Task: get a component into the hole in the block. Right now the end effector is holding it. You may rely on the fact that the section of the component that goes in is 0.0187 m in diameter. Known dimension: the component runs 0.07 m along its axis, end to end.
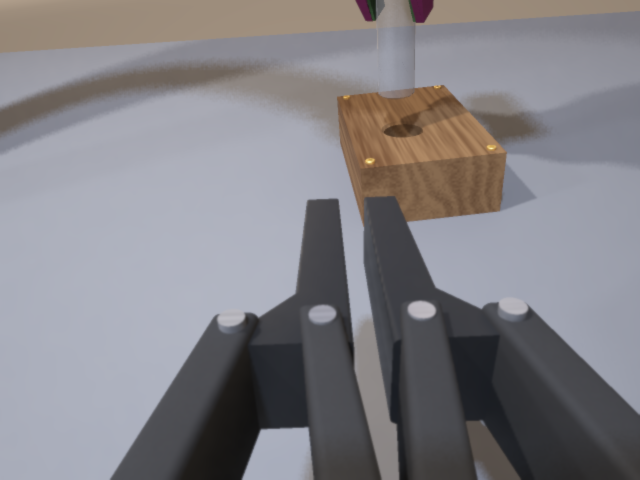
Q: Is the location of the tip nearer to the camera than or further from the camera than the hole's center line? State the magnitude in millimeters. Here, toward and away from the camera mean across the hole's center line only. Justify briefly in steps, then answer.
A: Tip at (396, 93), hole at (403, 128)
Gap along the axis ≈ 18.8 mm
Pushed straight in, it lands at (396, 127)
Its miss has a component of 1.4 px further from the camera
Scale that way ≈ 0.7 px/mm
Offset = 1.4 / 0.7 = 2.0 mm
So: Further, 2.0 mm
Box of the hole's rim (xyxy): [384, 121, 423, 136]
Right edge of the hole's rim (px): (423, 128)
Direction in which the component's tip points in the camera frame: [0.09, 0.81, 0.57]
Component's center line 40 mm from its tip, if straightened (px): (395, 11)
